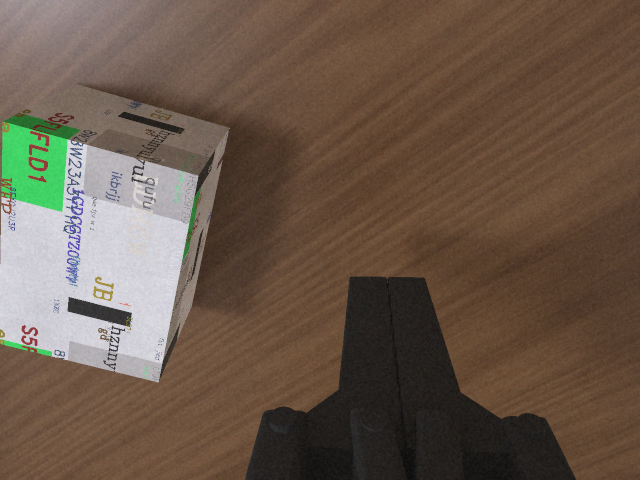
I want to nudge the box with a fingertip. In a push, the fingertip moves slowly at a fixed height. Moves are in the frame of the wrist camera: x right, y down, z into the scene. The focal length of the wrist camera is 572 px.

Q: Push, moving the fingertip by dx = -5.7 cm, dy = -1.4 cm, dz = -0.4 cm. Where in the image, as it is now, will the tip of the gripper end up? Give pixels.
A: (153, 243)

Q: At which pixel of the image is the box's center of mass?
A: (116, 233)

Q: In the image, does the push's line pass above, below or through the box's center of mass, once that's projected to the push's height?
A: Above it

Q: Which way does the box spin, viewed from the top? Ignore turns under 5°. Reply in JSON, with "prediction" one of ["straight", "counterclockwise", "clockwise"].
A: {"prediction": "counterclockwise"}

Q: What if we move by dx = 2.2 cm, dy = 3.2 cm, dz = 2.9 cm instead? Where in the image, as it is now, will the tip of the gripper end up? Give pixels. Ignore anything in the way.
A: (450, 394)
